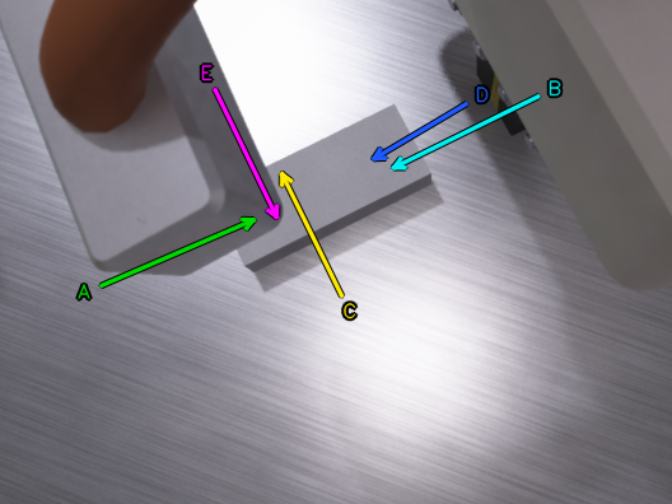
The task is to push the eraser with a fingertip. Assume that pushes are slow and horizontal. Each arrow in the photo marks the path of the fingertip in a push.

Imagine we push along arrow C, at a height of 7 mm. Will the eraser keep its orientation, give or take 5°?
No
